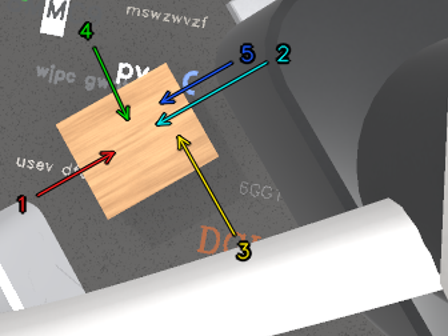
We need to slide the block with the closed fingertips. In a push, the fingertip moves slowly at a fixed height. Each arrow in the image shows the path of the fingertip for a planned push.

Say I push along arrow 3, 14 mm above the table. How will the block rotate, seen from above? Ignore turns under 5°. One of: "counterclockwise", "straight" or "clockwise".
counterclockwise
